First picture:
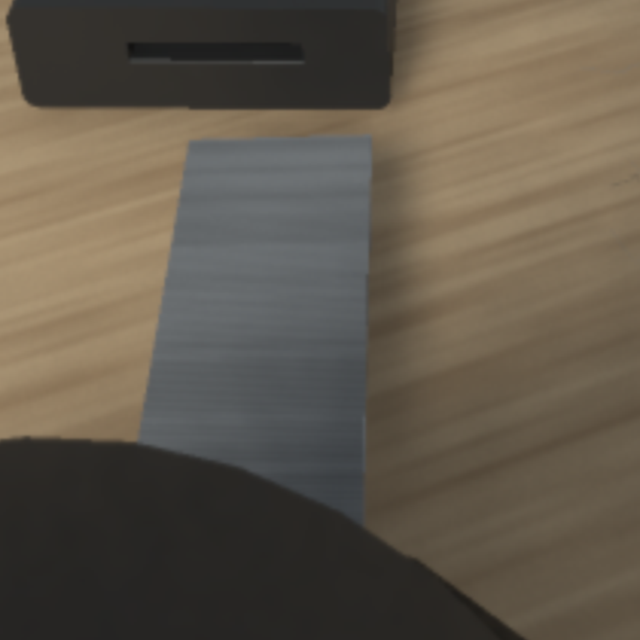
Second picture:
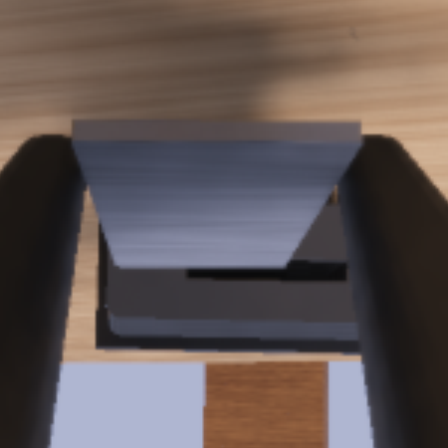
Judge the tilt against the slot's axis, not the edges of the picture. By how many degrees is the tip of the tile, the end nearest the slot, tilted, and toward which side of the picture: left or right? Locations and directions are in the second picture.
2° to the right

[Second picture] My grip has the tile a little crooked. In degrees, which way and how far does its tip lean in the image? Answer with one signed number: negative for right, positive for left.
-2°

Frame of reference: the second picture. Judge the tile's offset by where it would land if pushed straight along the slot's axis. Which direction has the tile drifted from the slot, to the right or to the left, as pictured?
It has drifted to the left.

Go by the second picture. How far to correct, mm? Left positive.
-12.9 mm

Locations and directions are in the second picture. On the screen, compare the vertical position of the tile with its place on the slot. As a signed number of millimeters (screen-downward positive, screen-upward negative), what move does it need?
-1.4 mm

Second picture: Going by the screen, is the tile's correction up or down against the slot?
The correction is up on the screen.
